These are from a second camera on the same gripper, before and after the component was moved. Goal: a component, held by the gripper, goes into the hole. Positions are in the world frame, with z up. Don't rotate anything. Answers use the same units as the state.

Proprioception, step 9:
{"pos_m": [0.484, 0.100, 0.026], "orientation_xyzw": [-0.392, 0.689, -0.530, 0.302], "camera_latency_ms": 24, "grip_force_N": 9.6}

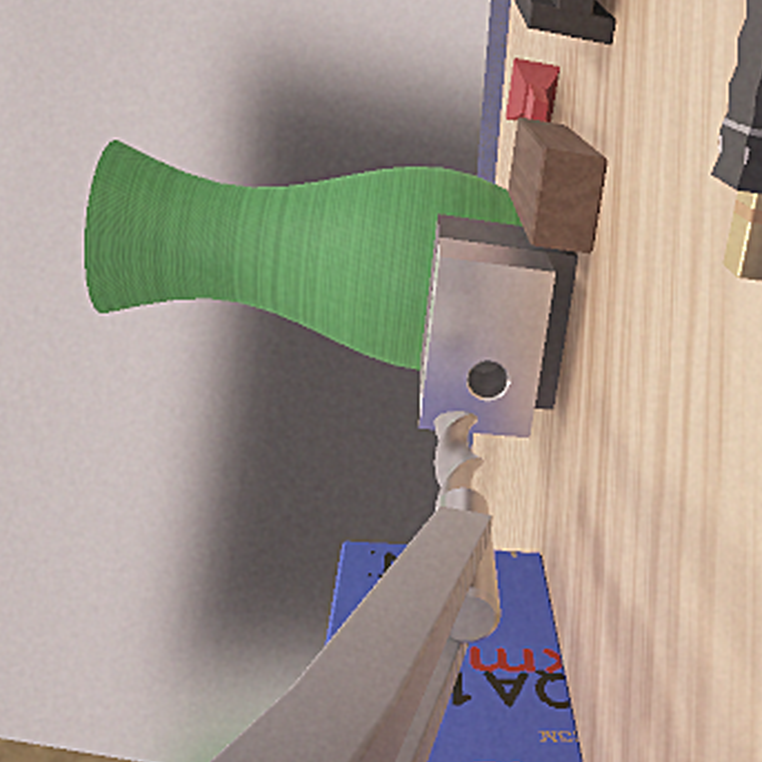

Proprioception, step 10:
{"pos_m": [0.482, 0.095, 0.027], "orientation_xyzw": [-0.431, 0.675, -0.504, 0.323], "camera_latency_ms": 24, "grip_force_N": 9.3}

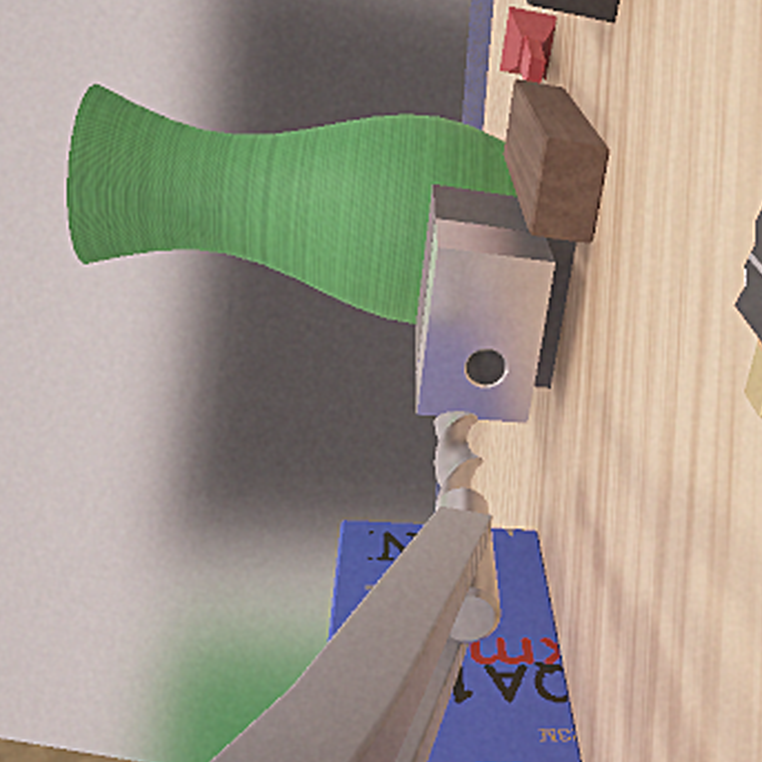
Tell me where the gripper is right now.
[0.482, 0.095, 0.027]
